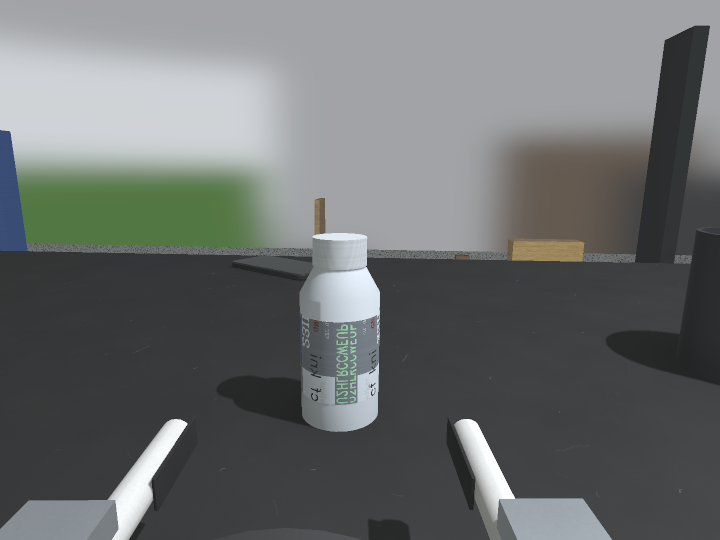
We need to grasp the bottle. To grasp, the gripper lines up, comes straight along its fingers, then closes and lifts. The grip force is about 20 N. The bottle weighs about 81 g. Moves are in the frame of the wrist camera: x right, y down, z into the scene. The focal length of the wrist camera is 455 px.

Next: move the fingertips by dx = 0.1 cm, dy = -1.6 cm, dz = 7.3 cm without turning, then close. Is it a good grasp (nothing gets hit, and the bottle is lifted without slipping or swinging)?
No.

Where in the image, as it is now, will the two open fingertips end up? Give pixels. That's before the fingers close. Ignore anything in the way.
(251, 346) and (421, 347)

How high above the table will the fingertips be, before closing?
4.3 cm
